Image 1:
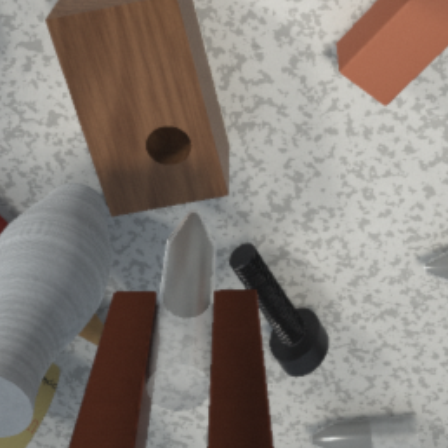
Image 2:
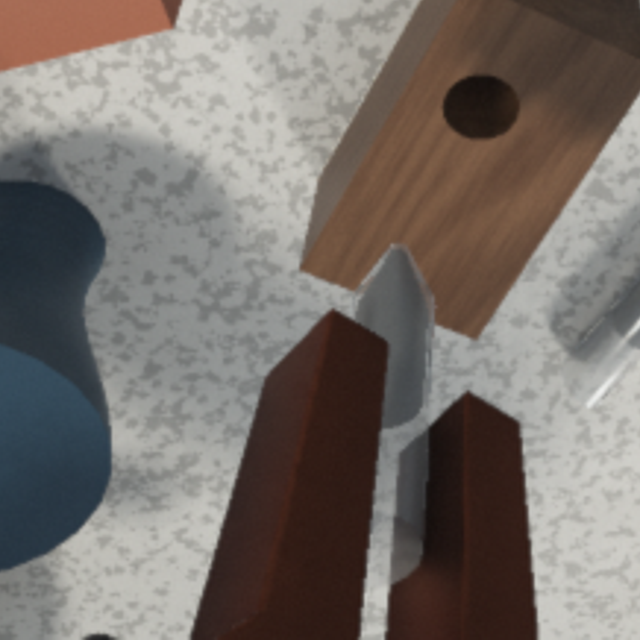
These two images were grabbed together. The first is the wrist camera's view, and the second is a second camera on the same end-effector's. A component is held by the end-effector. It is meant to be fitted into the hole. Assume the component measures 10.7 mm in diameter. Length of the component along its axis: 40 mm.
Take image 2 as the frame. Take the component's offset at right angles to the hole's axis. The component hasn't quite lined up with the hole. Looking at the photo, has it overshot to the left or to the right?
It has overshot to the left.
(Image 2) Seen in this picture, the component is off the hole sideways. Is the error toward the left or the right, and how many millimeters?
Toward the left, 11.1 mm
